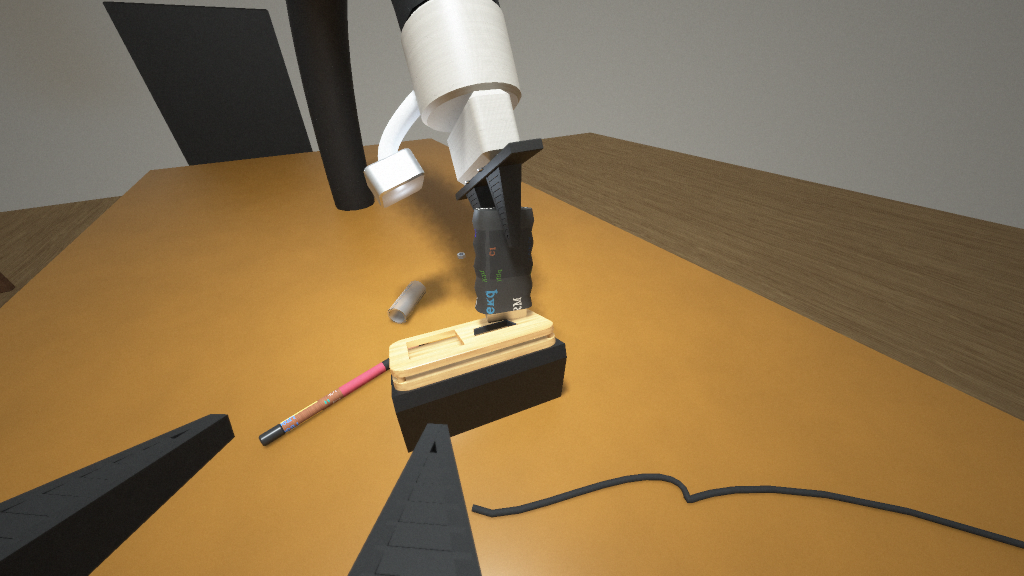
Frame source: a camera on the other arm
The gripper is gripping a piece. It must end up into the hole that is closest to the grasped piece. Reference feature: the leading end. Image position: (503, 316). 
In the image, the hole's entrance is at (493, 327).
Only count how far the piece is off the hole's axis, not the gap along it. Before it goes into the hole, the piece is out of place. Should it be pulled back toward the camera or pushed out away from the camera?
Pulled back
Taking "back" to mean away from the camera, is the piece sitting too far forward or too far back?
too far back
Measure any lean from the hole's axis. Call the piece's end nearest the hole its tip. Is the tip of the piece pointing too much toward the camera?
No
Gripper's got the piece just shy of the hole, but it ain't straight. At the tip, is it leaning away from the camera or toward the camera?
Away
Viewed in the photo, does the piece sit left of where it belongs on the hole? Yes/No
No
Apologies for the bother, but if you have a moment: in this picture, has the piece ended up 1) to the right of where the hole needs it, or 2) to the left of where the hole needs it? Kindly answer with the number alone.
1
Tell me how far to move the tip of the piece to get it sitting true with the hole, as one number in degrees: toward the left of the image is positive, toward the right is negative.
-8.4°
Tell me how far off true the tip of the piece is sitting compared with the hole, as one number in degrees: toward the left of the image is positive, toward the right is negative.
8.4°
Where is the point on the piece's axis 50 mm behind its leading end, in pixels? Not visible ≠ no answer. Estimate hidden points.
(503, 254)
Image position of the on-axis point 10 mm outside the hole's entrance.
(491, 314)
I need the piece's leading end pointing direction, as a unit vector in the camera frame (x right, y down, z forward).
[0.00, 0.95, 0.30]
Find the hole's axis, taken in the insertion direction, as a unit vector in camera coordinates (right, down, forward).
[0.16, 0.97, 0.19]
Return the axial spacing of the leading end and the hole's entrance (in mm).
4 mm
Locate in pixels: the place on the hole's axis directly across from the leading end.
(492, 322)
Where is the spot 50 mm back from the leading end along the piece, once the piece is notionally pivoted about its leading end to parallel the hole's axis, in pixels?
(493, 254)
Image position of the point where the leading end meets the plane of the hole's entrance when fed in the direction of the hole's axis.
(504, 320)
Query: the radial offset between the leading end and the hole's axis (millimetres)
14 mm
